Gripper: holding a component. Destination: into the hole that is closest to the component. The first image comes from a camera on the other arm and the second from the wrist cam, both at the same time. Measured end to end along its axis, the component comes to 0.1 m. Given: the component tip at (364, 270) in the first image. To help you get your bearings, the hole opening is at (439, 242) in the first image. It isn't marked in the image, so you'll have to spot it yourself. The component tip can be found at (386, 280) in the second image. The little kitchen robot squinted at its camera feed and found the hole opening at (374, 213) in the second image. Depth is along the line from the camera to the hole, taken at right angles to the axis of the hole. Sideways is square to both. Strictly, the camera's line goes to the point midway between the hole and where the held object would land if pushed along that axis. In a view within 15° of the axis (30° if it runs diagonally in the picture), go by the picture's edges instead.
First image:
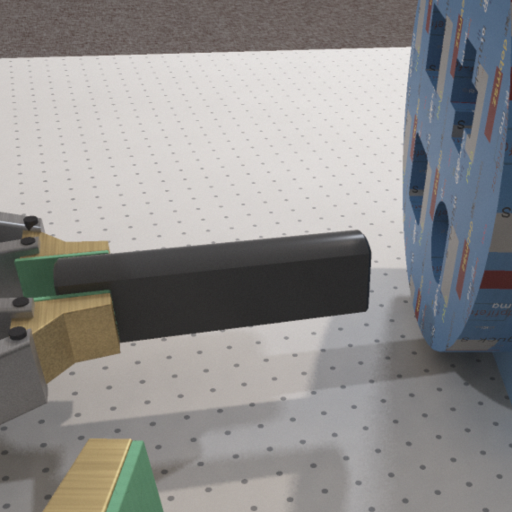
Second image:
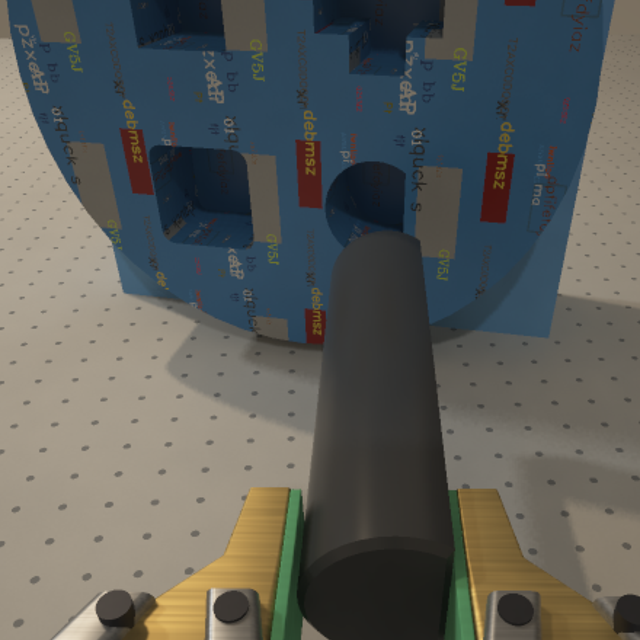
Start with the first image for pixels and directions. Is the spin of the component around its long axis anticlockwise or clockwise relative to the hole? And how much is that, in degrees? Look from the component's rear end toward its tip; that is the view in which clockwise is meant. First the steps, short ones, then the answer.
Across its tip, its midline runs from (362, 301) to (366, 237)
Matched to the hole, that would run from (362, 301) to (366, 237)
So it's rolled about 0°
So: 0°
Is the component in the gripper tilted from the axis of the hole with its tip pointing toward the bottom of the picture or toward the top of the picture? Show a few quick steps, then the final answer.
Tip at (364, 270)
50 mm back along its center line: (221, 286)
If it were straight, that would be at (219, 267)
The difference has a component of 18.1 px toward the bottom of the picture
At about 2.96 px/mm, that's 18.1 / 2.96 = 6.1 mm
Its rear end leans asin(6.1 / 50) = 7° that way, so its tip points toward the top of the picture
So: Up
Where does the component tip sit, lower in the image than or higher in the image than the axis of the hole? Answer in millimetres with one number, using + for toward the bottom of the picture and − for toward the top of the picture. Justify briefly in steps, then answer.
Tip at (364, 270), hole at (439, 242)
Gap along the axis ≈ 27.6 mm
Pushed straight in, it lands at (441, 272)
Its miss has a component of 29.3 px toward the bottom of the picture
Scale that way ≈ 2.81 px/mm
Offset = 29.3 / 2.81 = 10.4 mm
So: 10.4
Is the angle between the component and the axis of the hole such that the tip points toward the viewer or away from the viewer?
Away
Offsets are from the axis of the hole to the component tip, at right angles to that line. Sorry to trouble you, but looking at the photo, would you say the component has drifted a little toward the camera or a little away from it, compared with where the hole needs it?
toward
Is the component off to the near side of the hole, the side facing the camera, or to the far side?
near
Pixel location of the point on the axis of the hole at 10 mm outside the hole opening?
(412, 242)
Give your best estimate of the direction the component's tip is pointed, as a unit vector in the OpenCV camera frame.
[0.96, -0.14, 0.26]
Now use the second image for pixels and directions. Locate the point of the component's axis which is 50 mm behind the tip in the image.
(388, 398)
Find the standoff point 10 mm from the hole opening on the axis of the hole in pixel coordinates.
(367, 226)
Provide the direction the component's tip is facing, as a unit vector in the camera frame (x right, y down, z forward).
[0.01, -0.63, 0.78]
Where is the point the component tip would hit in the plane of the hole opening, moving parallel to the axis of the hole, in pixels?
(402, 238)
